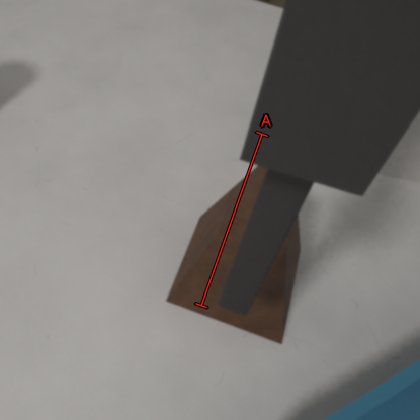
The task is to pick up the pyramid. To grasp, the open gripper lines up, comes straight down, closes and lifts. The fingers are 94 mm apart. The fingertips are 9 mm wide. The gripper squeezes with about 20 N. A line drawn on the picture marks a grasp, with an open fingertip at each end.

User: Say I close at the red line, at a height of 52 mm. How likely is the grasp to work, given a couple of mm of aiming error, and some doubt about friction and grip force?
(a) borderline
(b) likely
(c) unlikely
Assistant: b
